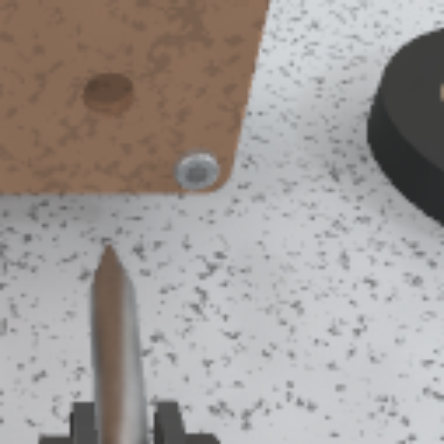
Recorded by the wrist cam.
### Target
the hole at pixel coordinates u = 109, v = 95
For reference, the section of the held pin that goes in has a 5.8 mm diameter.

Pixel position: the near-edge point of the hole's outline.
(106, 72)
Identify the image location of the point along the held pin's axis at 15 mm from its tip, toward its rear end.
(114, 330)
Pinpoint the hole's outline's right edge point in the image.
(135, 92)
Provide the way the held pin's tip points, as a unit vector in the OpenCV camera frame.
[0.01, -0.75, 0.66]
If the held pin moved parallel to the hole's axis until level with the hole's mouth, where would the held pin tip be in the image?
(102, 169)
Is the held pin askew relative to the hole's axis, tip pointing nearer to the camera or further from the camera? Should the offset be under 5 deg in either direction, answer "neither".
neither
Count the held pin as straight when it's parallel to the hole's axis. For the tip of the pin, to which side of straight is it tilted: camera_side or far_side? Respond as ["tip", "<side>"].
["tip", "far_side"]
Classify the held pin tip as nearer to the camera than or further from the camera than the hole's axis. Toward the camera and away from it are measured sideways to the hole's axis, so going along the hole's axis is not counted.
Further
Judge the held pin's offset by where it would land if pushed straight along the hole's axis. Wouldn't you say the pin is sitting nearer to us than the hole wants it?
No
